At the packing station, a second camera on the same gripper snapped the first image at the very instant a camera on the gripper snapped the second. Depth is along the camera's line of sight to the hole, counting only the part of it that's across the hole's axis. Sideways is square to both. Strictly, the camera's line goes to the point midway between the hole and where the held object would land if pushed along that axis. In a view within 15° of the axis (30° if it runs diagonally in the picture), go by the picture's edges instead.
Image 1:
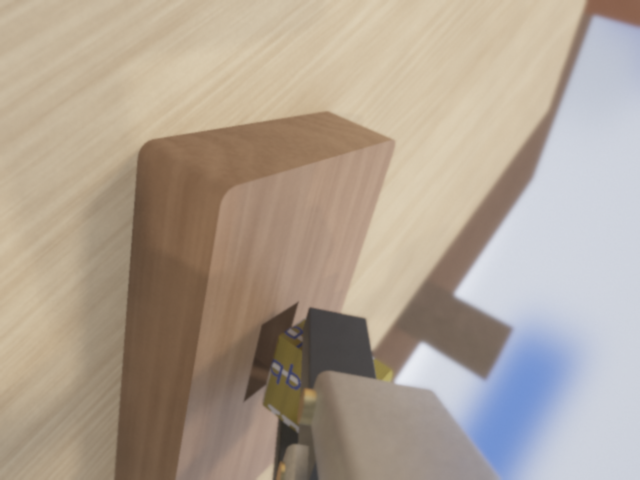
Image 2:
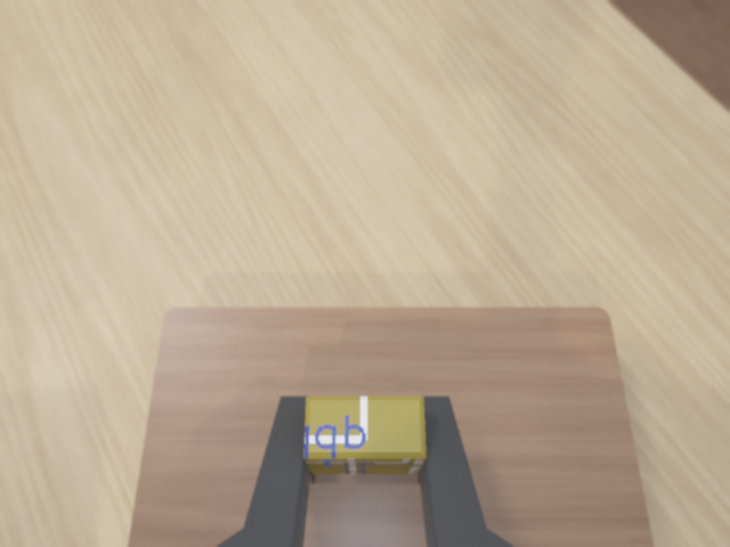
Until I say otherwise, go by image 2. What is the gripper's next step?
It's lined up and straight, so guide it straight in.
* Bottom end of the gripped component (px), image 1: (283, 359)
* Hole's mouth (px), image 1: (271, 352)
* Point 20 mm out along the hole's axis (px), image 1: (341, 401)
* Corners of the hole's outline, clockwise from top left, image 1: (261, 324), (299, 300), (278, 374), (243, 402)
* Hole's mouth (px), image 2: (366, 450)
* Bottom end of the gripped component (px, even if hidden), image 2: (365, 447)
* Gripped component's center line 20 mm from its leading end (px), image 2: (365, 429)
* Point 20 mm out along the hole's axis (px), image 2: (367, 433)
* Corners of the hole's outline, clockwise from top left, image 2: (313, 419), (420, 419), (423, 483), (310, 483)
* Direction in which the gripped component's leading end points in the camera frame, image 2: [0.00, 0.43, 0.90]
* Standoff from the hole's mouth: 3.5 mm
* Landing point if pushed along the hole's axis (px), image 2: (364, 450)
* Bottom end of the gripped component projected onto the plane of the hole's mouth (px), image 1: (271, 350)
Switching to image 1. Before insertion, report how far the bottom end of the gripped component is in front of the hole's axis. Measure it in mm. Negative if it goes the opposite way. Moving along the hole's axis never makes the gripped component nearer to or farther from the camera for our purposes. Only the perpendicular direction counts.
0.3
